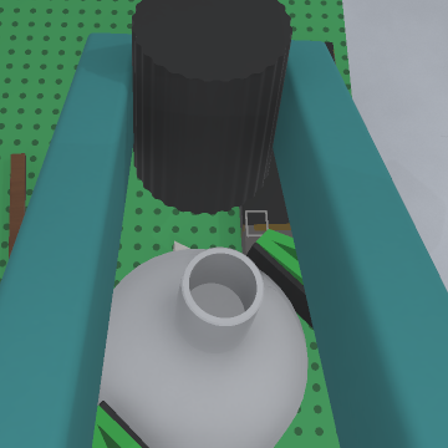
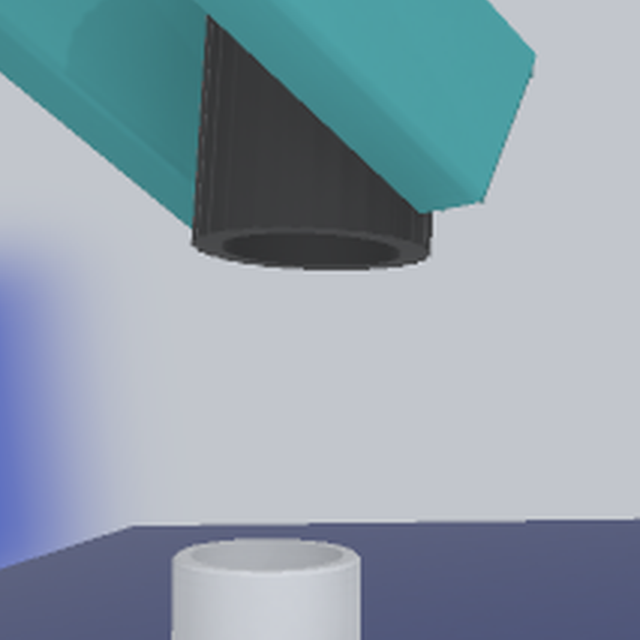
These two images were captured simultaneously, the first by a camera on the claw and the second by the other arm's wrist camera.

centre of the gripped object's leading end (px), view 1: [201, 158]
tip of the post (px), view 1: [223, 284]
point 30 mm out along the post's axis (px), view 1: [254, 193]
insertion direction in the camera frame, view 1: [-0.10, 0.59, 0.80]
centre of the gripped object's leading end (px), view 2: [311, 250]
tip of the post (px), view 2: [266, 554]
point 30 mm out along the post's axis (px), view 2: [270, 144]
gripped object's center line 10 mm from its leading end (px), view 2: [316, 135]
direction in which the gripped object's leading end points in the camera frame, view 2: [-0.04, 0.97, -0.24]
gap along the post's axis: 22.6 mm
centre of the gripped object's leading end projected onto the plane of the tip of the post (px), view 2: [309, 529]
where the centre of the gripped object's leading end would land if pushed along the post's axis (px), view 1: [185, 228]

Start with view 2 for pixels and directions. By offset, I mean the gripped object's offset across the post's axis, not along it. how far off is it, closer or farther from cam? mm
farther, 11.0 mm

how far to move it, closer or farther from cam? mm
closer, 11.0 mm

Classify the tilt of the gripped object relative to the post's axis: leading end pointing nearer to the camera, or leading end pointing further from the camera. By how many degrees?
7.3° nearer

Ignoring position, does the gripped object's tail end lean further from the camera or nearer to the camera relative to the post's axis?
further

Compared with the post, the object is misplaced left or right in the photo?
Right

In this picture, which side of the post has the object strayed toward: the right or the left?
It has strayed toward the right.
